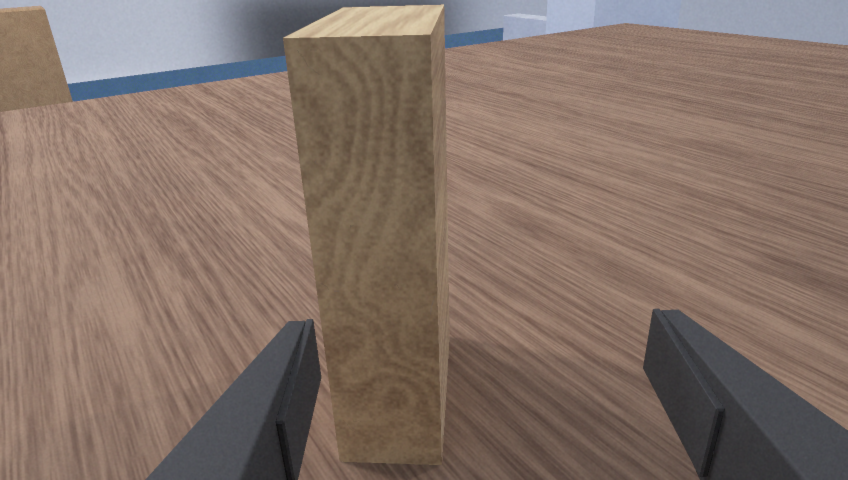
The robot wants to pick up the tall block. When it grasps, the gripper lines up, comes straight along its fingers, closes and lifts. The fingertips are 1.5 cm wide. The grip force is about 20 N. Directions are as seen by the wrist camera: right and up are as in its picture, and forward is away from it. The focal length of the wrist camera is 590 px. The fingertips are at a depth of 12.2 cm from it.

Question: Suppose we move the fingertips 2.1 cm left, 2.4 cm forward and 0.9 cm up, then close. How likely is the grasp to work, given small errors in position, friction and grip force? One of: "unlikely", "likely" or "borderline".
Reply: borderline

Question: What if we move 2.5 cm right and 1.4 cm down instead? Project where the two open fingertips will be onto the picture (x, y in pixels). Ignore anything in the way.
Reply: (438, 415) and (768, 406)

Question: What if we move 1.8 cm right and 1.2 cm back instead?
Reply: (401, 360) and (768, 349)

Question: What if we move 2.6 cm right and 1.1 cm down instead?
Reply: (445, 403) and (775, 394)

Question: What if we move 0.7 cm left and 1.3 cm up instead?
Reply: (283, 284) and (612, 273)
